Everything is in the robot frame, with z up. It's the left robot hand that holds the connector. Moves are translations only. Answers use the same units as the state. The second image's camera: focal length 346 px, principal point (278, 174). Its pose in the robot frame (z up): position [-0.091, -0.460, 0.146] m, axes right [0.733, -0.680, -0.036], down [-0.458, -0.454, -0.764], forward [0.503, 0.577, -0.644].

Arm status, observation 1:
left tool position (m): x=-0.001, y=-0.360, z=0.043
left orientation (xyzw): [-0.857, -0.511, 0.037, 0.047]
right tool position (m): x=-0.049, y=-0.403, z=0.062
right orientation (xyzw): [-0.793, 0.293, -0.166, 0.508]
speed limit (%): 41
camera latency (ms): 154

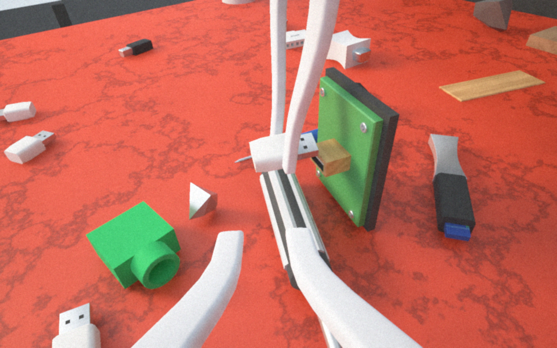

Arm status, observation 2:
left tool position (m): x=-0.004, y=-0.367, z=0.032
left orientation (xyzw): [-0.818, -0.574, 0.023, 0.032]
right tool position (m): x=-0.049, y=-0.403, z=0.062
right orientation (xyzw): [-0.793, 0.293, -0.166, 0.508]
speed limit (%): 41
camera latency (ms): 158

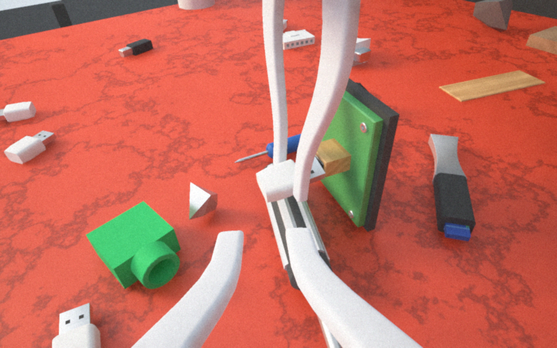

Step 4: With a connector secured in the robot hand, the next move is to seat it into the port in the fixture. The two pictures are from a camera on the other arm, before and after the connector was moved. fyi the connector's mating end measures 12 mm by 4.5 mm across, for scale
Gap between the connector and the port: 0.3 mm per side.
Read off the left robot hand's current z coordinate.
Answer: 0.032

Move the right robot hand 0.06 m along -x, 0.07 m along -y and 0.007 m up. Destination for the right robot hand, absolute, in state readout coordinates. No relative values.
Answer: x=-0.109, y=-0.473, z=0.069
